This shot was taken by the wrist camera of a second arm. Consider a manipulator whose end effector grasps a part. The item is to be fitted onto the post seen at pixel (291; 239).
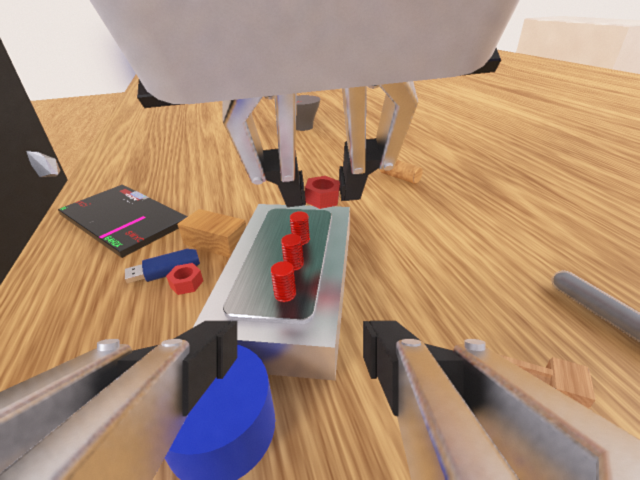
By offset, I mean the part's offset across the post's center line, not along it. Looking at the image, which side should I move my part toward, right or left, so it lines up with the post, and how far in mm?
Left, 19.3 mm
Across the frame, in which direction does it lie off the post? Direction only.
right
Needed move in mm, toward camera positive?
20.1 mm
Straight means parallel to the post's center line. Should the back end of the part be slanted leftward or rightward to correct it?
It should be slanted leftward.
